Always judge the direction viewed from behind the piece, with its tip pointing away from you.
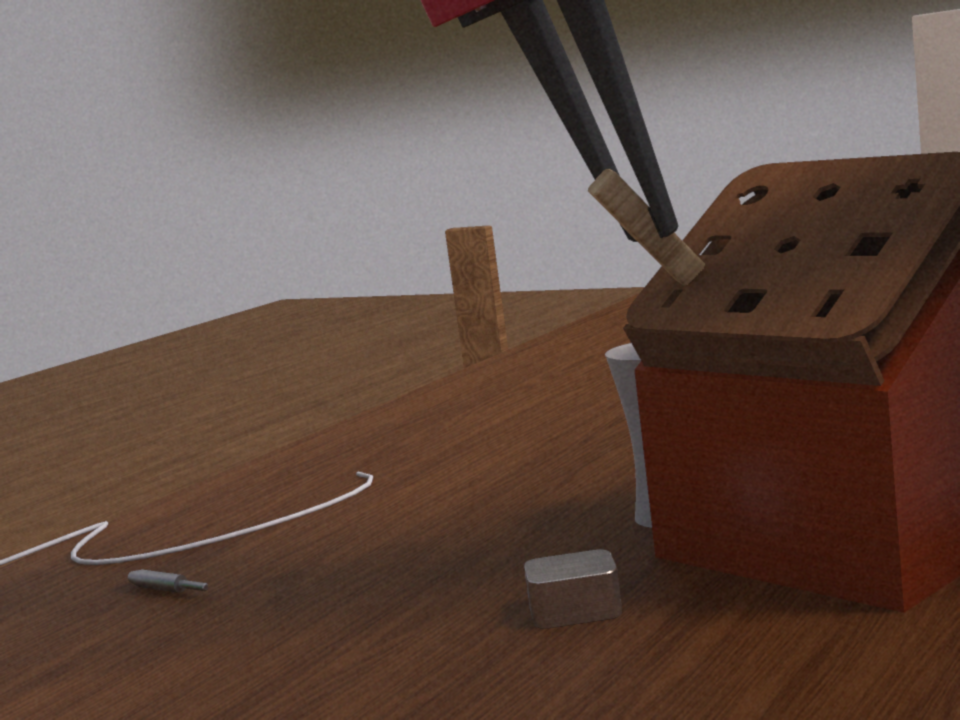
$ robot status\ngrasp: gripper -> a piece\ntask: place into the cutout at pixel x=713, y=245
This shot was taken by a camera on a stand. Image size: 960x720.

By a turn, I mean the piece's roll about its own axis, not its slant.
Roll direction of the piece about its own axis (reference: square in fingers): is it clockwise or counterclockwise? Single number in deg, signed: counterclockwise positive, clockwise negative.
-24.5

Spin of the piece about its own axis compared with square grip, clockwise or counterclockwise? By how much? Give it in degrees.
clockwise, 24.5 deg
